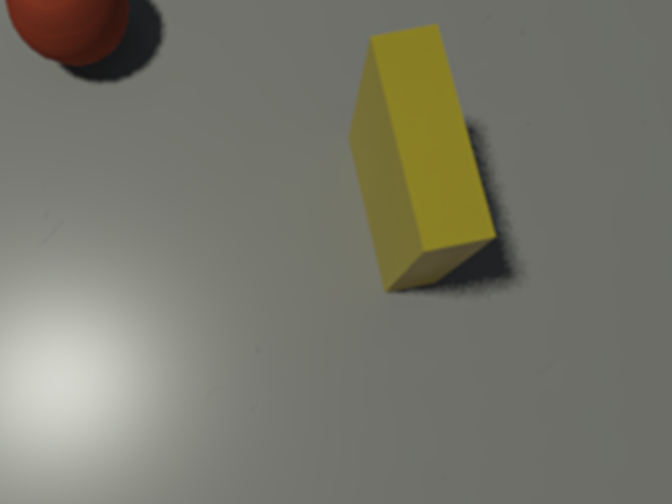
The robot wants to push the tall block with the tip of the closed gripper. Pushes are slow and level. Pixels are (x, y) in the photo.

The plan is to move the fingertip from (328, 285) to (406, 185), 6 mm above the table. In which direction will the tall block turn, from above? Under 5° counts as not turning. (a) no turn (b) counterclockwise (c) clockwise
b
